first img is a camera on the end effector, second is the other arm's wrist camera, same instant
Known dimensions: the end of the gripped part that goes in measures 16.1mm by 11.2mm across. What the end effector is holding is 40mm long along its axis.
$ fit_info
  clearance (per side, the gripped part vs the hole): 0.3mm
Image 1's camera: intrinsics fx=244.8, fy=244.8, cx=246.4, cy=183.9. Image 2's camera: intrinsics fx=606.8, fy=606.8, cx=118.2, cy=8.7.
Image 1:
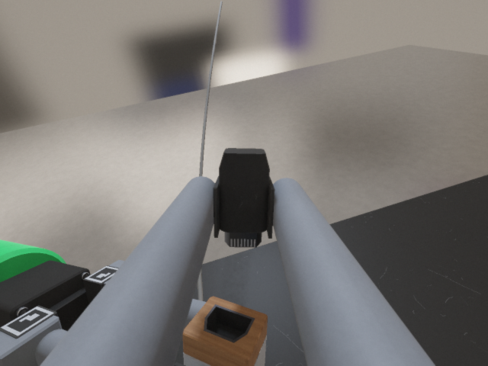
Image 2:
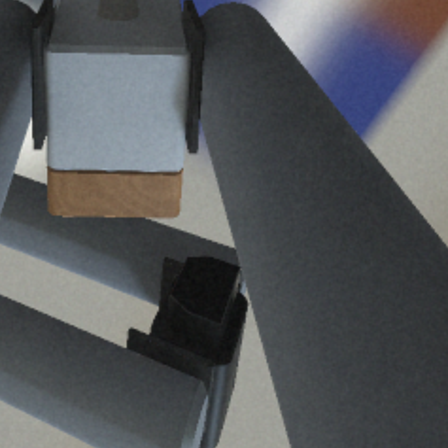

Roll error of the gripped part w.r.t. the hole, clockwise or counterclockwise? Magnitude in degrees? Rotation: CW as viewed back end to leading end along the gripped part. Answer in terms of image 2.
counterclockwise, 23 degrees
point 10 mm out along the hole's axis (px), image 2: (114, 210)
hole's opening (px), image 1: (226, 323)

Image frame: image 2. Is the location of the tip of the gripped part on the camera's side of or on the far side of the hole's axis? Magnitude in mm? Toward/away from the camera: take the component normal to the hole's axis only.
camera's side, 0.2 mm
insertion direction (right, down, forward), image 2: [0.02, -0.92, -0.38]
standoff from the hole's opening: 26.5 mm
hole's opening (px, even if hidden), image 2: (114, 168)
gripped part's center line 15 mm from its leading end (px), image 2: (197, 337)
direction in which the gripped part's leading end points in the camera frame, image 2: [0.05, -0.92, -0.38]
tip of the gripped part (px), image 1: (243, 240)

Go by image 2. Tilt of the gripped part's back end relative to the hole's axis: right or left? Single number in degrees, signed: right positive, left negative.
-1

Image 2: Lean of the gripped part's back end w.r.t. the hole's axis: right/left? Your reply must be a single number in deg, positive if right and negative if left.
-1

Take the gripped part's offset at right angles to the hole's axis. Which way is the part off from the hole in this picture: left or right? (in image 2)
right
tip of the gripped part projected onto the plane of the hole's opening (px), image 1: (241, 292)
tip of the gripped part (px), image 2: (204, 284)
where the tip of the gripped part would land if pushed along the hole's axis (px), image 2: (215, 177)
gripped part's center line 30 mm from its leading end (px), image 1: (244, 174)

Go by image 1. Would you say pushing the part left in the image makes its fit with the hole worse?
No
